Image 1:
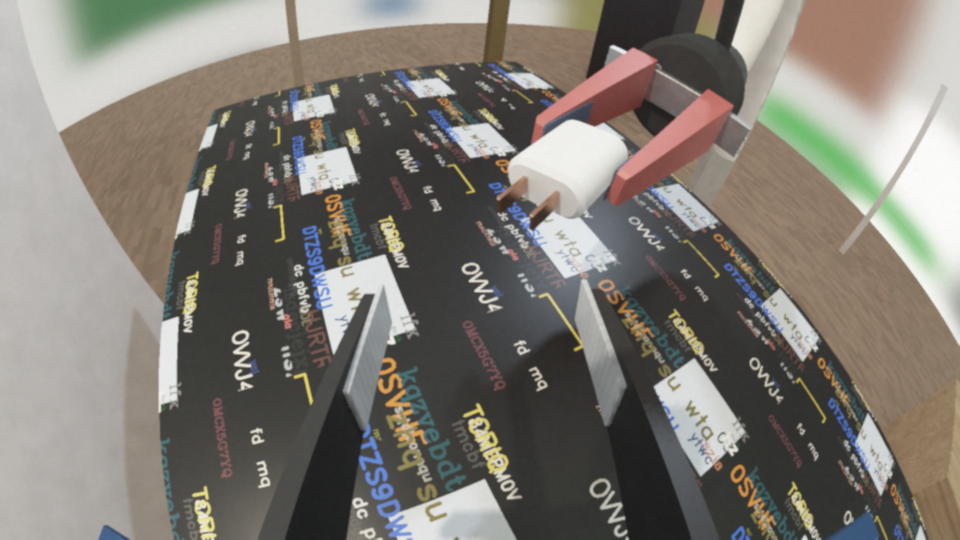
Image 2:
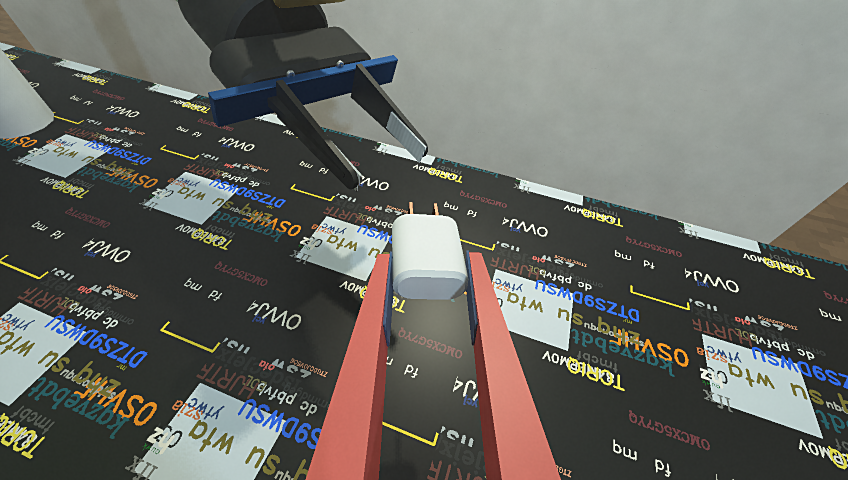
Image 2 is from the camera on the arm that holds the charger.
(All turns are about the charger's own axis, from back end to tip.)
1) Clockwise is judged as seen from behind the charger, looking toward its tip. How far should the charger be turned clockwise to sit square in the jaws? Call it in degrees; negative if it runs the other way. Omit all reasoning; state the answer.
-9
